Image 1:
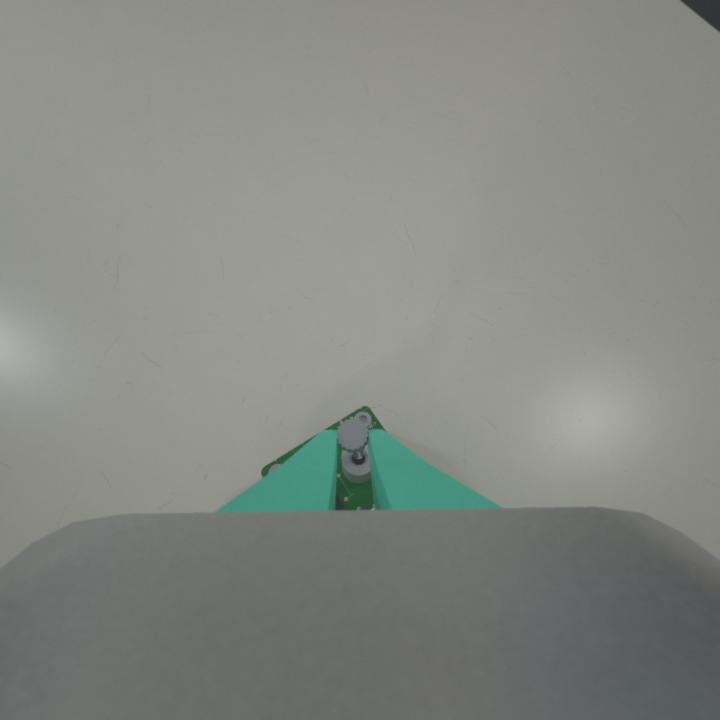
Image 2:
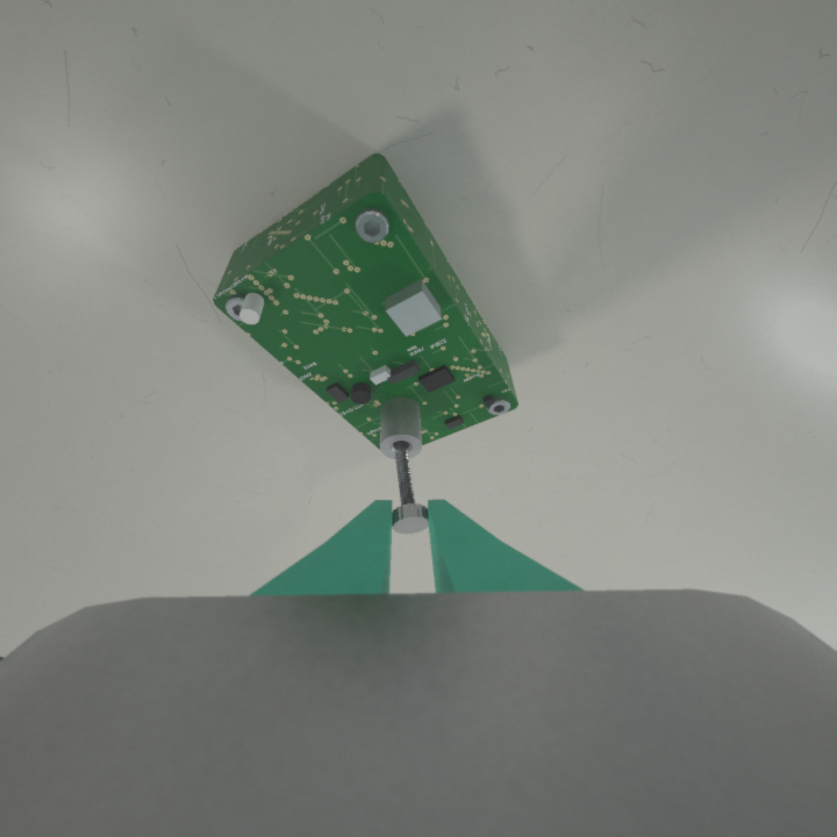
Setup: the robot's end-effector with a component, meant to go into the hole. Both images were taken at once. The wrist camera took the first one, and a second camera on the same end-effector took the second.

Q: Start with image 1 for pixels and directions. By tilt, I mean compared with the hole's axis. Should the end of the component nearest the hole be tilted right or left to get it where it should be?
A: left
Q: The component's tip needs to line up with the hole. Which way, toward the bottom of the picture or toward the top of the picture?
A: Down
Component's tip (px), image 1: (358, 453)
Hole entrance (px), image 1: (358, 457)
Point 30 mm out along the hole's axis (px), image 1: (359, 431)
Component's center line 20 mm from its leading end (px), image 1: (353, 436)
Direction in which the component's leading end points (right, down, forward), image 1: [0.08, 0.48, 0.87]
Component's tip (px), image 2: (401, 453)
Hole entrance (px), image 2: (401, 447)
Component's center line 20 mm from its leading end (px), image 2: (409, 515)
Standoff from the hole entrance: 1 mm
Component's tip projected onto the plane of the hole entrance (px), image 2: (401, 449)
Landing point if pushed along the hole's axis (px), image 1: (358, 454)
